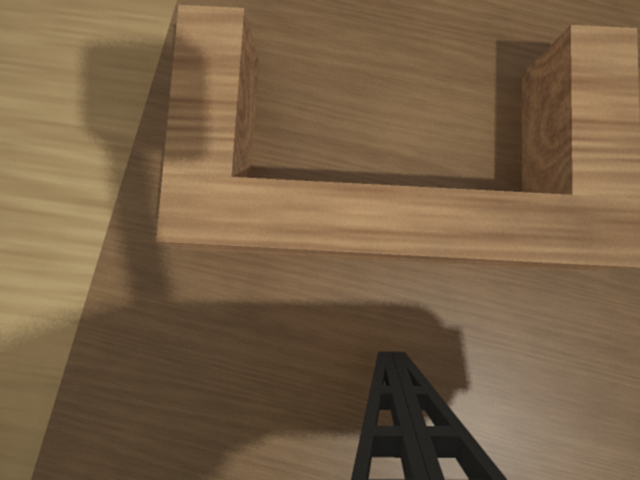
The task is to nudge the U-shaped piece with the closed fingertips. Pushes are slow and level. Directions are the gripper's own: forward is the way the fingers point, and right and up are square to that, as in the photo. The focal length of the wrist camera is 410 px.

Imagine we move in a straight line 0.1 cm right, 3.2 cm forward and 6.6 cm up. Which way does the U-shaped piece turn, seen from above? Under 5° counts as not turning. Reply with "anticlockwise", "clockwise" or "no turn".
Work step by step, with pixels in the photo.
The push goes from (391, 357) to (393, 158).
In the photo, it goes mostly up.
The center of mass is at (393, 179).
The push's line passes through the center of mass.
Pushing up, through the center of mass, slides it with almost no turn.
Answer: no turn

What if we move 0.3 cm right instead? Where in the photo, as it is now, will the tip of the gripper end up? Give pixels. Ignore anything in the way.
(398, 357)

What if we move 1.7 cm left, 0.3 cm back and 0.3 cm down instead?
(345, 370)

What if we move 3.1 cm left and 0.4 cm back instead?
(305, 363)
